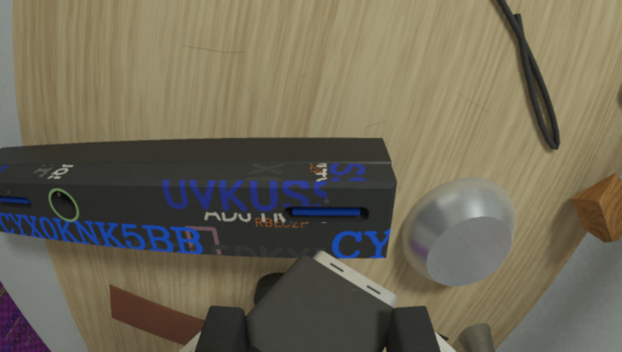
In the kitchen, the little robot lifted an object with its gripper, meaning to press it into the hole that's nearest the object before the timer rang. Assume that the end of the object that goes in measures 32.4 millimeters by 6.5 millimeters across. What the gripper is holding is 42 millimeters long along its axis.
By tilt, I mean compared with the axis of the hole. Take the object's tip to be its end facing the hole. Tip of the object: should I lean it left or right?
Left.
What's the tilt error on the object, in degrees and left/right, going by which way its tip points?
30° right
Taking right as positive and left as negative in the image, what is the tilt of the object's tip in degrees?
30°
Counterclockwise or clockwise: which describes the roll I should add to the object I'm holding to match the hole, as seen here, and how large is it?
Counterclockwise, 16°.
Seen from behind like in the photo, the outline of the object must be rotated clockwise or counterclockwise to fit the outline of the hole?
counterclockwise
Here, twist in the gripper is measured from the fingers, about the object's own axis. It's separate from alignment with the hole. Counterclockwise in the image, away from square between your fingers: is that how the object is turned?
No
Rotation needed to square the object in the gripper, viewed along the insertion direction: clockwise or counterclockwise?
Counterclockwise
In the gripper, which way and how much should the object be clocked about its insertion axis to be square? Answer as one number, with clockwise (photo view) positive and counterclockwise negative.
-15°
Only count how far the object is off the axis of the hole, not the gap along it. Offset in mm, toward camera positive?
-9.4 mm
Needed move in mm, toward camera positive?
9.4 mm
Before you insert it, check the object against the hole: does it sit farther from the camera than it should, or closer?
Farther
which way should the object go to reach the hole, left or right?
left
